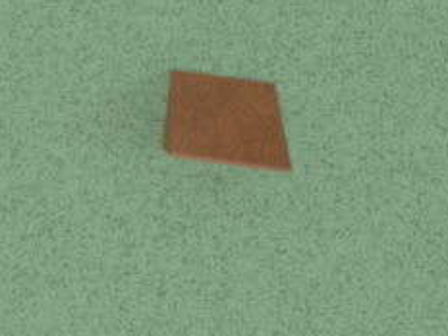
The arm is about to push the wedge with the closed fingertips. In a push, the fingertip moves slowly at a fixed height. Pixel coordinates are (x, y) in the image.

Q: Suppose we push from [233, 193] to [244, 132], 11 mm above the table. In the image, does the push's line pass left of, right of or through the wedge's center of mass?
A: Right of it

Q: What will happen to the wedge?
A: It slides, and turns counterclockwise by about 20° (seen from above).
